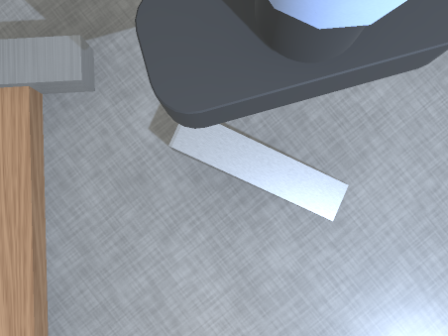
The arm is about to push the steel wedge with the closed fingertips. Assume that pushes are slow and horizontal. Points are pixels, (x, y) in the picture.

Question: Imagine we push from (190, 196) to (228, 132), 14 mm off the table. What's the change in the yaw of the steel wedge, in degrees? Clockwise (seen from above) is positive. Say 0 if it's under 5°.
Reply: 25

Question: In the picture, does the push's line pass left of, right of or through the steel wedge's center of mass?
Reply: Left of it

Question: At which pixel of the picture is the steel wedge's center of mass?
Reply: (239, 157)

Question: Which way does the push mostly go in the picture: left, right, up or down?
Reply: up
